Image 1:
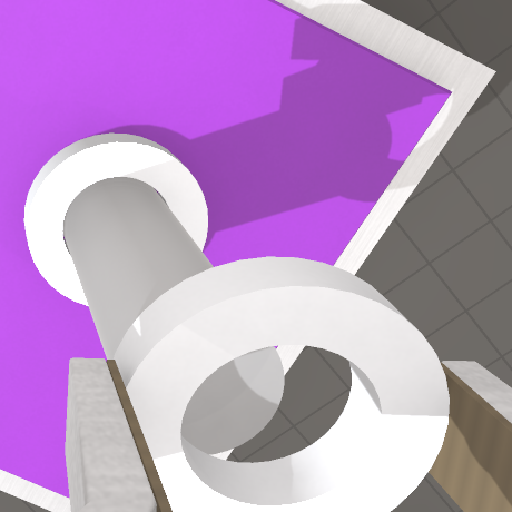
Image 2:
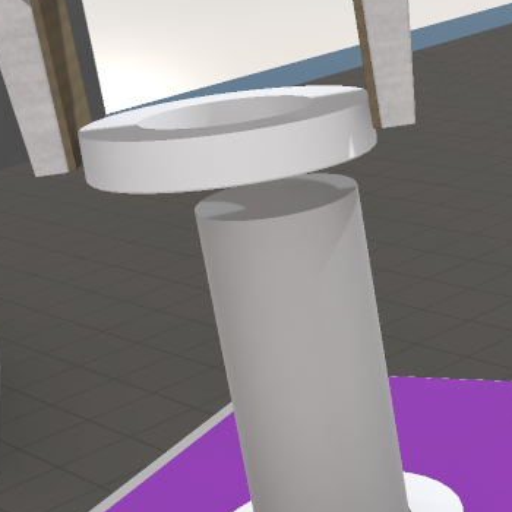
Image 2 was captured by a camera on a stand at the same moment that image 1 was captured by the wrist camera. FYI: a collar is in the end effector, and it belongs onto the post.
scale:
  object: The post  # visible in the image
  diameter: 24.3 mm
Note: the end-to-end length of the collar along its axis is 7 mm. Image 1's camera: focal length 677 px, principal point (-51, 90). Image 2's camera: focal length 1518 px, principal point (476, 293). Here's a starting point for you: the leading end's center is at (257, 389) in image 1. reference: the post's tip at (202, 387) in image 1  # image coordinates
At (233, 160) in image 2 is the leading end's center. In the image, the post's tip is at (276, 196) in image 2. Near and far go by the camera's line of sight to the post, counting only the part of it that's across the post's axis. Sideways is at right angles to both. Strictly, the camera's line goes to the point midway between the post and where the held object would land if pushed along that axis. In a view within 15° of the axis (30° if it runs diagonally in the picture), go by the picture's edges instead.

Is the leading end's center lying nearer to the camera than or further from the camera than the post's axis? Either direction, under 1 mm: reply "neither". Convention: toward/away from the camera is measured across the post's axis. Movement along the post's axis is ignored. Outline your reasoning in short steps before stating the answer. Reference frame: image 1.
Image 1: leading end at (257, 389), post at (202, 387)
Image 2: leading end at (233, 160), post at (276, 196)
Let g be the gap along the axis, d the offset away from image 1's camera, and s the offset to the right in image 1
s ≈ 6.6 mm
In image 1 it looks 2.9 mm out along the axis: 0.65 g + 0.76 d - 0.03 s = 2.9
In image 2 it looks 6.1 mm out along the axis: 0.97 g + 0.22 d - 0.1 s = 6.1
Solving: g = 7.5 mm, d = -2.3 mm
Answer: nearer

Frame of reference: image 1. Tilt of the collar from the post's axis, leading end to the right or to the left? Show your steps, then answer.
Leading end at (257, 389)
10 mm back along its center line: (290, 446)
If it were straight, that would be at (293, 443)
The difference has a component of 3.6 px to the left
At about 8.27 px/mm, that's 3.6 / 8.27 = 0.4 mm
Its back end leans asin(0.4 / 10) = 2° that way, so its leading end points to the right
Answer: right

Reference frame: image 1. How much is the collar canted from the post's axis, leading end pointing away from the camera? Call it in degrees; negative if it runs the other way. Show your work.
If it were straight, the collar would be seen about 42° from end-on
It's seen about 44° from end-on
Its back end leans 44 - 42 = 2° further from the camera, so its leading end points nearer to the camera
Answer: -2

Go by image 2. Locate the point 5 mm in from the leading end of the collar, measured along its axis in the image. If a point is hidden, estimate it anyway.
(228, 125)

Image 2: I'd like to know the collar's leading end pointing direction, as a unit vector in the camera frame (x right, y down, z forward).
[0.11, 0.96, 0.27]

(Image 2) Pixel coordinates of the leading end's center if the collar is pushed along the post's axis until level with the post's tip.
(242, 209)

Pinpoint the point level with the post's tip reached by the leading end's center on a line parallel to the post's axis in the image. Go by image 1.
(236, 356)
